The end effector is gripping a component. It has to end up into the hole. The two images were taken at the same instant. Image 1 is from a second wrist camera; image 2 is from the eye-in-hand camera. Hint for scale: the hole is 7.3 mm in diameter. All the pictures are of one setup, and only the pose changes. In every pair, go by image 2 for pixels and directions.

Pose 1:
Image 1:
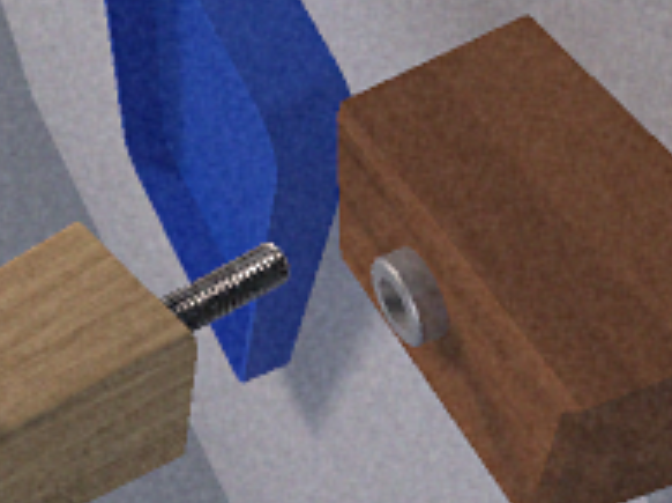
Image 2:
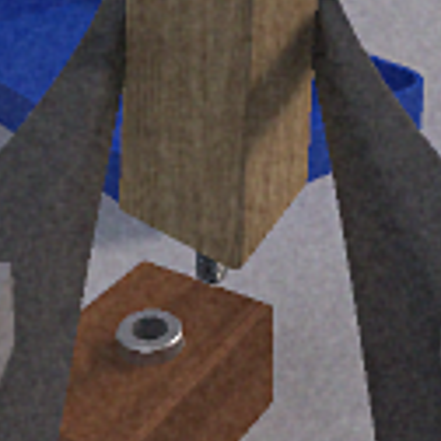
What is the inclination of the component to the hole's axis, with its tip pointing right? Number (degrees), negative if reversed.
-1.9

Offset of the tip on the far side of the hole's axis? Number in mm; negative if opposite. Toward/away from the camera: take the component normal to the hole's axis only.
-0.8
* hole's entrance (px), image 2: (149, 328)
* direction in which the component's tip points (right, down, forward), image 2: [-0.03, 0.76, 0.64]

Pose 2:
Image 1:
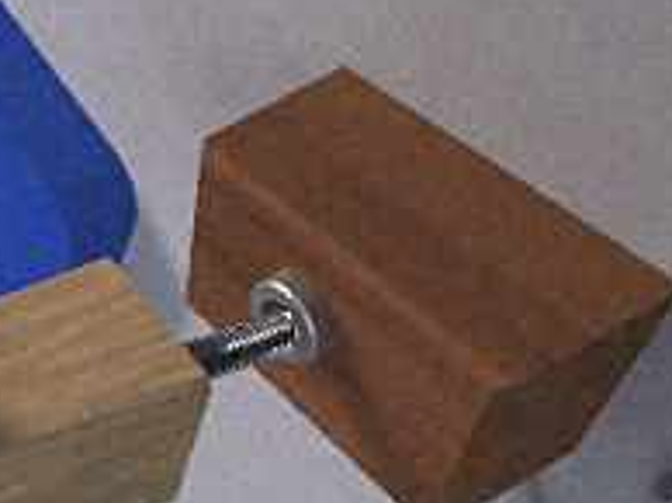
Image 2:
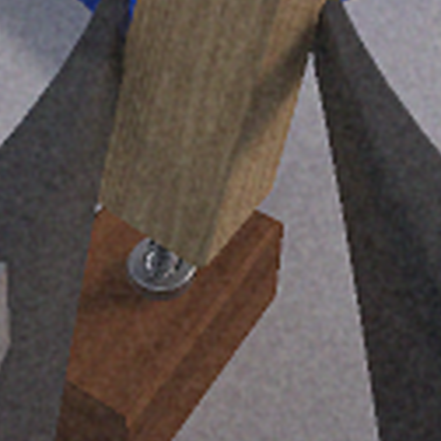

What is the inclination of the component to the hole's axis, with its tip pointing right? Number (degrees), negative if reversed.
-9.9

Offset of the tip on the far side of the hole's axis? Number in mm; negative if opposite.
-1.8
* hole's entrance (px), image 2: (161, 260)
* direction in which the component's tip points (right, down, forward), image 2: [-0.20, 0.74, 0.64]
